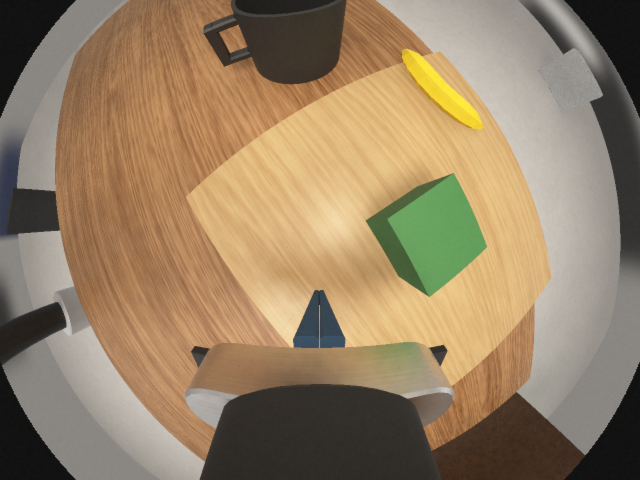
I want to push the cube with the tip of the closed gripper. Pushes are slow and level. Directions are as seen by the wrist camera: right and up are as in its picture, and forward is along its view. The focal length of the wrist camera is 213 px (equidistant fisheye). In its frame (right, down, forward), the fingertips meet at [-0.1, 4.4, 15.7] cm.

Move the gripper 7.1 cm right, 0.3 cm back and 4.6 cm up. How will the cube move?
It slides along with almost no turn.
